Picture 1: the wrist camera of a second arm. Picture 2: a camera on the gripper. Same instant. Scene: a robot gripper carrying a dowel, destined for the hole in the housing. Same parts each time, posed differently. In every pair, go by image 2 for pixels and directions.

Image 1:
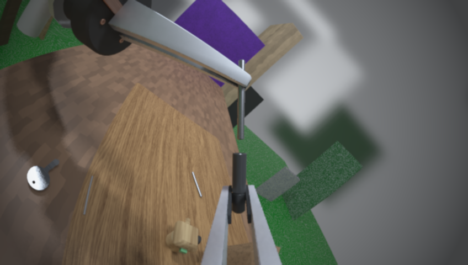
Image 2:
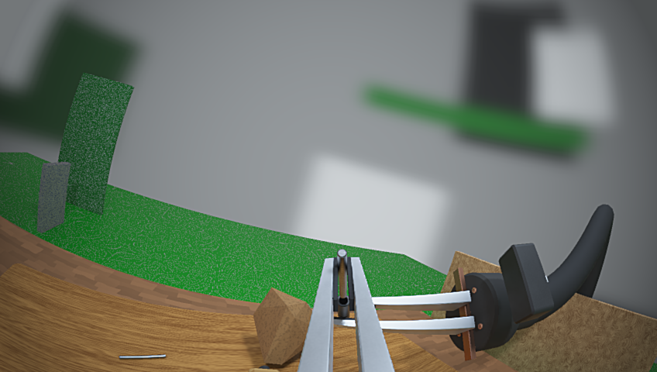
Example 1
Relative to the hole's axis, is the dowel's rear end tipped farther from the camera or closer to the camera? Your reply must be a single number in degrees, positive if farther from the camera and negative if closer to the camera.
0

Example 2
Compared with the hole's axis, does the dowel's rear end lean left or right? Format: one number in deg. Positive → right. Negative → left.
0
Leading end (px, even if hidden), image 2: (343, 295)
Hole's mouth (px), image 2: (343, 300)
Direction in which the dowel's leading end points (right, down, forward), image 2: [0.04, 0.71, 0.70]

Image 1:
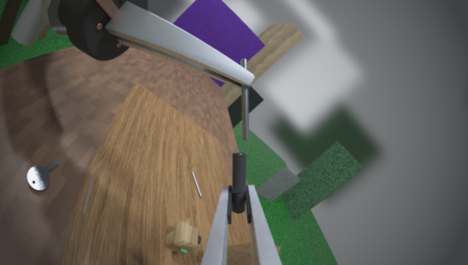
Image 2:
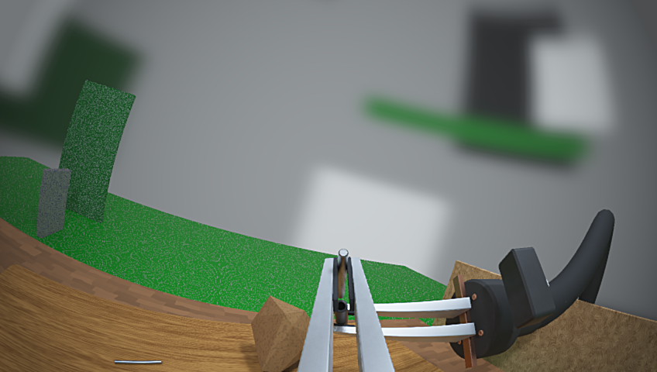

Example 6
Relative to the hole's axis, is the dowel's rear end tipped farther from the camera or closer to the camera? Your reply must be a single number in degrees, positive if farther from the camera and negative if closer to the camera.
-2

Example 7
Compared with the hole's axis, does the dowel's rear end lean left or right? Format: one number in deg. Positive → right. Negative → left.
2
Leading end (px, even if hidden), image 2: (340, 295)
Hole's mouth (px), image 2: (340, 306)
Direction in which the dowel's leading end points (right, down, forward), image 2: [0.00, 0.72, 0.69]

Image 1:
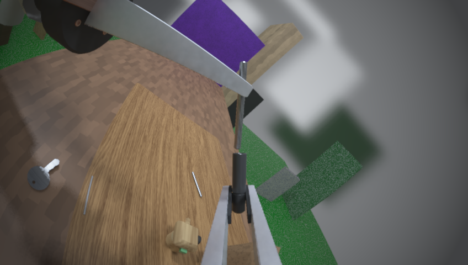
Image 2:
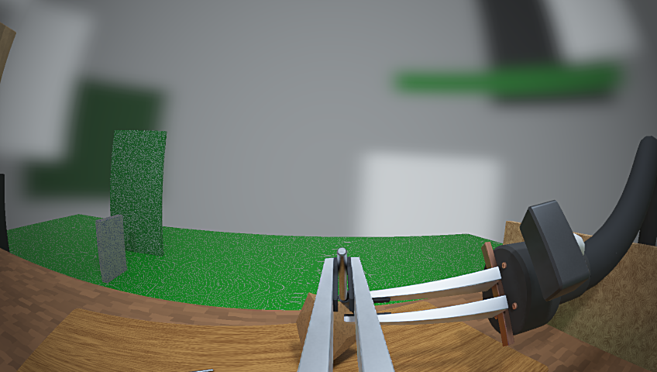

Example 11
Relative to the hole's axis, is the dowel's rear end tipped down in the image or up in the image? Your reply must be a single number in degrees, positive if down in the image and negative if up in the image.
-2

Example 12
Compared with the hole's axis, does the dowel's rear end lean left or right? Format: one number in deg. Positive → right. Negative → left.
17
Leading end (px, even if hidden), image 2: (343, 297)
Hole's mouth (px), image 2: (344, 296)
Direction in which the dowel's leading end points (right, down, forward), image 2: [0.05, 0.74, 0.67]
